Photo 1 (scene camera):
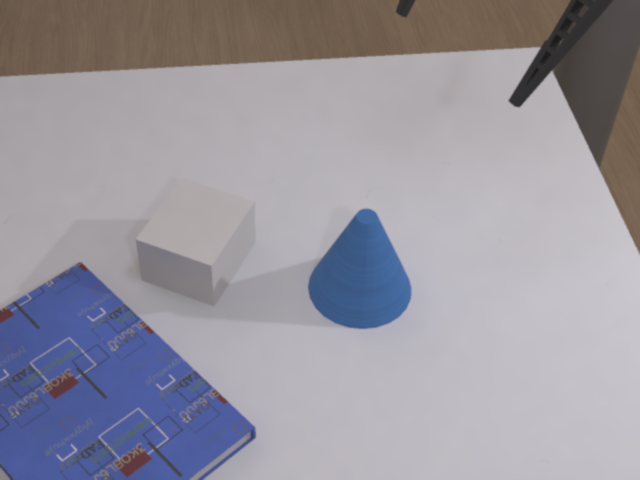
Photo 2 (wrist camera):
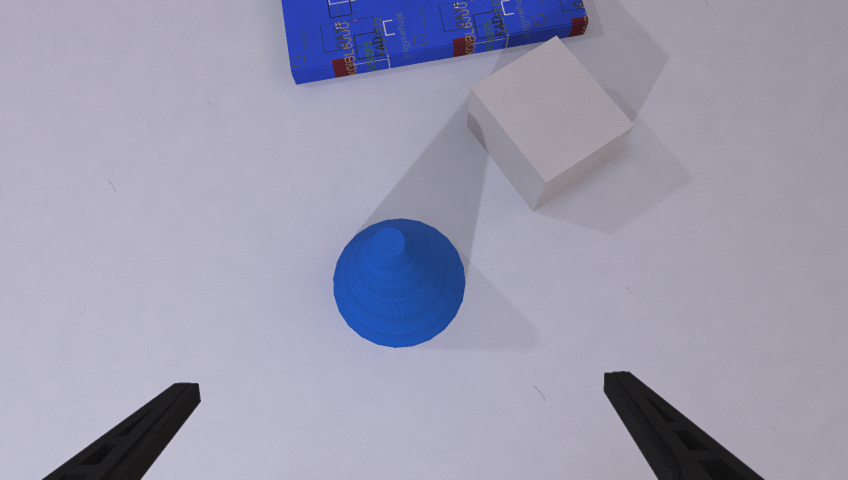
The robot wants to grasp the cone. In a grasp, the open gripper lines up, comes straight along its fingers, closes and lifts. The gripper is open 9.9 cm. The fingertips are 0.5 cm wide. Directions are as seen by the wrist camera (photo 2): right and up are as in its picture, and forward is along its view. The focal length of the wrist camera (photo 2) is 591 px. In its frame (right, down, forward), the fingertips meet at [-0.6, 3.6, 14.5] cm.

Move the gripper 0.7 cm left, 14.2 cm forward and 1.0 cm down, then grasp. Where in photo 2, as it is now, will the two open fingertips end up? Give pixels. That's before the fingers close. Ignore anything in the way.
[296, 338] and [499, 332]

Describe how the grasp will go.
The fingers miss it, and close on air.

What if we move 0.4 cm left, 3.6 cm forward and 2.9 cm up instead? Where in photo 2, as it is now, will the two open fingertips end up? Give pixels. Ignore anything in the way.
[230, 268] and [553, 259]

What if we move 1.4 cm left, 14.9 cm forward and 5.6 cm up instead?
[285, 203] and [483, 197]

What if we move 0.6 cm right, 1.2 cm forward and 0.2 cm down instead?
[239, 388] and [611, 379]

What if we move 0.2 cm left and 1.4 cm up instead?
[191, 336] and [593, 325]

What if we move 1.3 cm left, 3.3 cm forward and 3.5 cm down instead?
[198, 478] and [525, 471]
